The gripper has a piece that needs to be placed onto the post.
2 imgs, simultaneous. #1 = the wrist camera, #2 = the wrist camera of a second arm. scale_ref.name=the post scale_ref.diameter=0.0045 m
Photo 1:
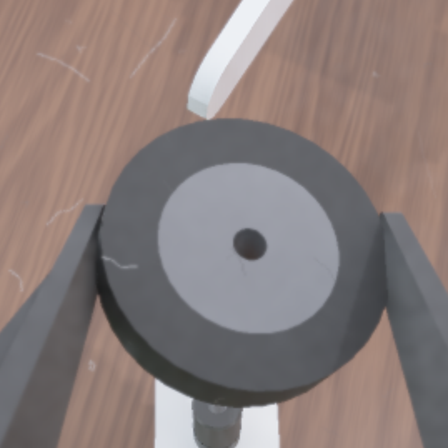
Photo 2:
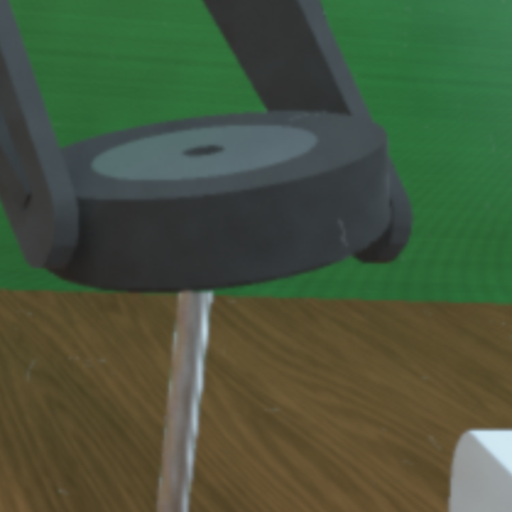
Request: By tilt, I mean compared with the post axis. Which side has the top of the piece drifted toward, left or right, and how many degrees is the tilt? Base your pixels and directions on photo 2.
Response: Left, 11°

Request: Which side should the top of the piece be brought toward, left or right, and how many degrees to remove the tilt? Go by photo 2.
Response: Right, 11°

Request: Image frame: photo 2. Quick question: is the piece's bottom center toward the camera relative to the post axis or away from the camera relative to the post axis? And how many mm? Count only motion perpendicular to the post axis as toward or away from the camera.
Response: 5.6 mm toward

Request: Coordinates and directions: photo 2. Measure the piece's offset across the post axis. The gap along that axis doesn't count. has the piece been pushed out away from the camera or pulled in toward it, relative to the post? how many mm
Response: pulled in toward the camera, 5.6 mm

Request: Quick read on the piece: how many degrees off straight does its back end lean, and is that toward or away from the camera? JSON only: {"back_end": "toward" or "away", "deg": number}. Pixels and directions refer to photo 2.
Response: {"back_end": "toward", "deg": 6}

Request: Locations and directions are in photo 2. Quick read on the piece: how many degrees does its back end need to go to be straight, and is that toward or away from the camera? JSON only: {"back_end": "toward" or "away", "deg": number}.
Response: {"back_end": "away", "deg": 6}
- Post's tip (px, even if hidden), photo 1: (219, 320)
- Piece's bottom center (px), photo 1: (231, 272)
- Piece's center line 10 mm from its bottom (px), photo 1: (248, 247)
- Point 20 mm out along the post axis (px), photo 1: (220, 272)
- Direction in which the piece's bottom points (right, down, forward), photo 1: [-0.18, 0.42, 0.89]
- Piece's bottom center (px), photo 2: (211, 237)
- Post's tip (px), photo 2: (195, 289)
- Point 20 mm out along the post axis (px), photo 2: (212, 135)
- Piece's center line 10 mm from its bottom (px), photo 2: (204, 159)
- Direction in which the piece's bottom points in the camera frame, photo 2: [0.12, 0.90, 0.41]
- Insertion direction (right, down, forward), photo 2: [-0.08, 0.94, 0.33]
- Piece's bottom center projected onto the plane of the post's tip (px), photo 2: (204, 299)
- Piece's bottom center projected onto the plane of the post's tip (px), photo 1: (230, 291)

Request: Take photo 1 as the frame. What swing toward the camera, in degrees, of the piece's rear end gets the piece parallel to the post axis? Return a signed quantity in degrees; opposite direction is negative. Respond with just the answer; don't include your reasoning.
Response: 0
